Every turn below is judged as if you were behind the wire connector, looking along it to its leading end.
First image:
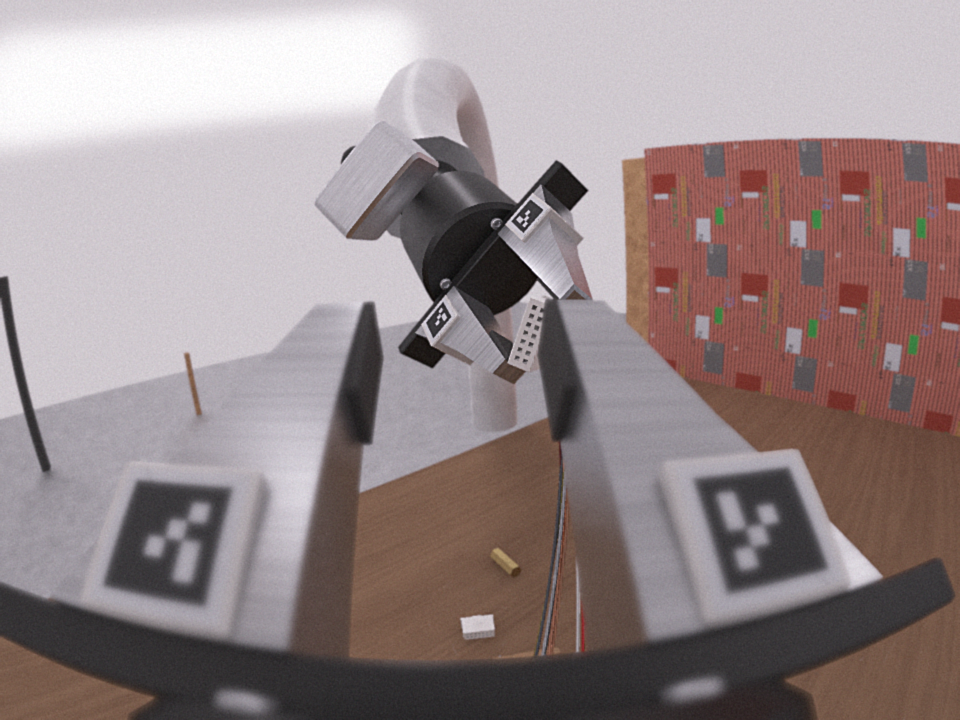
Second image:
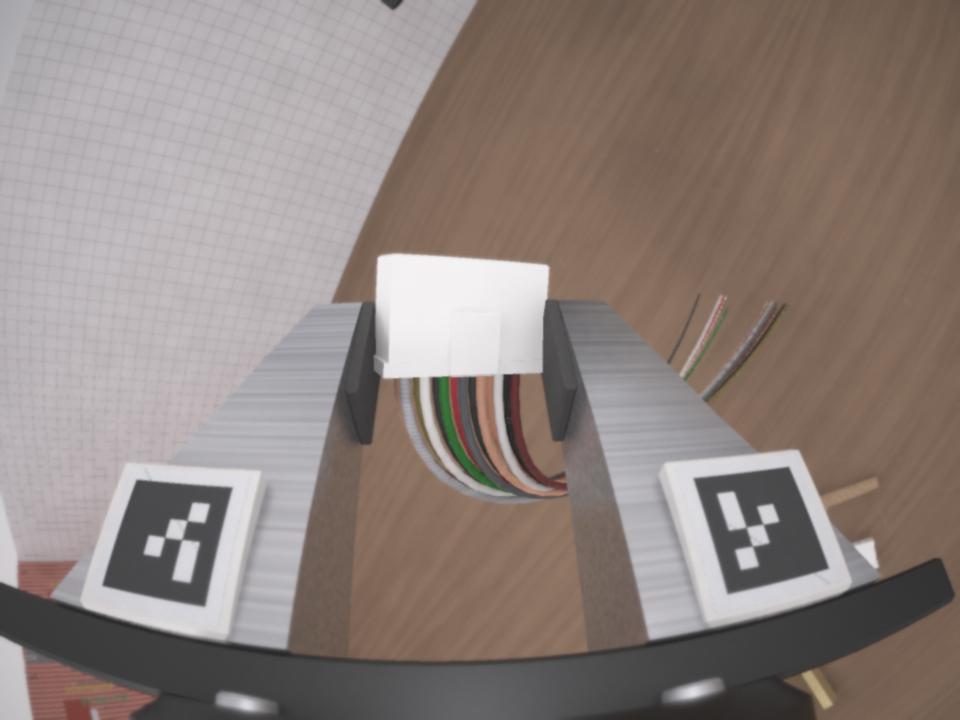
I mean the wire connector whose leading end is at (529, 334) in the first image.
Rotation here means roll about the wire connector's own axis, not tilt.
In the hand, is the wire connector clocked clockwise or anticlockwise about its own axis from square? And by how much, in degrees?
clockwise, 23°
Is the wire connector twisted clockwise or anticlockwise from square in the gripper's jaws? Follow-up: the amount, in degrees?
clockwise, 23°
